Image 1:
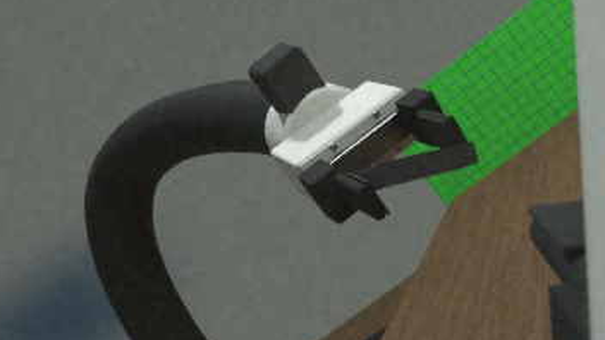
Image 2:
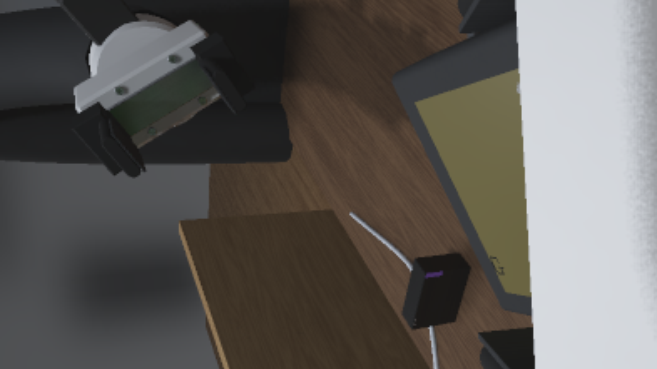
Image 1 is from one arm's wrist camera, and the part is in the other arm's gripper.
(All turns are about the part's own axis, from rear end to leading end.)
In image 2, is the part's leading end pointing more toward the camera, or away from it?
Away
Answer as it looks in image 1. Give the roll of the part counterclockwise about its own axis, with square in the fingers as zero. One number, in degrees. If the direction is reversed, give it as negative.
-25
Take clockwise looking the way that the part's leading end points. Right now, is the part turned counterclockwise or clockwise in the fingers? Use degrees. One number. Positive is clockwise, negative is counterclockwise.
-25
